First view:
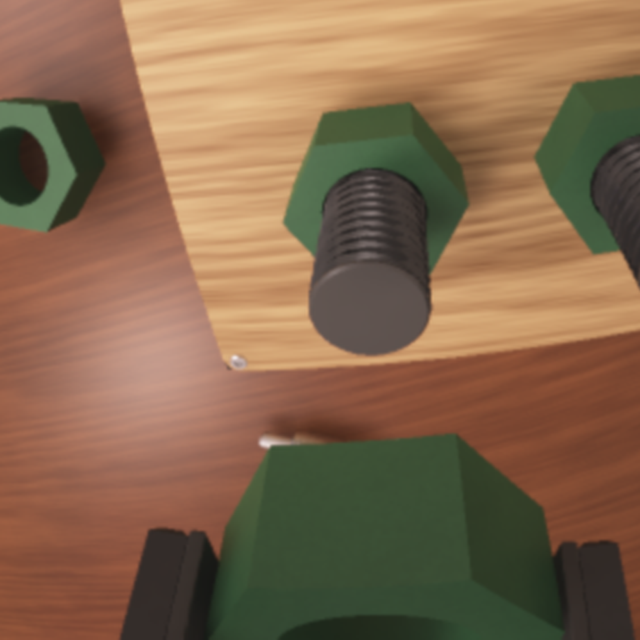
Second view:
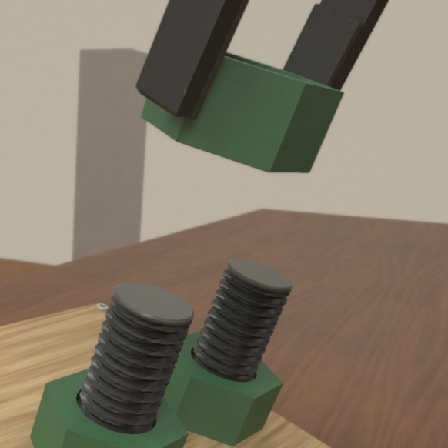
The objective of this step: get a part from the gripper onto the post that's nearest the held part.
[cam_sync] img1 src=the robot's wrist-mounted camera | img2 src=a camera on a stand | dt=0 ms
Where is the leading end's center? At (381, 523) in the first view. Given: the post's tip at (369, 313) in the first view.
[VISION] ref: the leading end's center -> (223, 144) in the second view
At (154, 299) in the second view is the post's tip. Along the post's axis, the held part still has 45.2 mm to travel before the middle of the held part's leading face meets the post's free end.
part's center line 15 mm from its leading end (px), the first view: (380, 616)
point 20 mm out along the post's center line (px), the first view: (365, 389)
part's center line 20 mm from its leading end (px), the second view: (254, 65)
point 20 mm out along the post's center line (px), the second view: (177, 233)
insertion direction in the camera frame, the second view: [-0.26, 0.88, 0.40]
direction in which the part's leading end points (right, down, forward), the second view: [-0.28, 0.88, 0.39]
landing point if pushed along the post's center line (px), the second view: (167, 302)
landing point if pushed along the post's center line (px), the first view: (386, 322)

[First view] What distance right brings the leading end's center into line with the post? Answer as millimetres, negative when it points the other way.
-3.2

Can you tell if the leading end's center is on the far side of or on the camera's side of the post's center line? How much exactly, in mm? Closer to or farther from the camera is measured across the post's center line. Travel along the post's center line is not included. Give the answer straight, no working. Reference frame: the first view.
far side, 2.0 mm

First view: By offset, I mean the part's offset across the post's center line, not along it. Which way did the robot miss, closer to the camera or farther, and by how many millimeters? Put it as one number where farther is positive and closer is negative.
+2.0 mm

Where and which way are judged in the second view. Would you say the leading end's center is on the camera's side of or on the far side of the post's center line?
far side

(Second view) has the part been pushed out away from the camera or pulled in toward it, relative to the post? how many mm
pushed out away from the camera, 1.4 mm
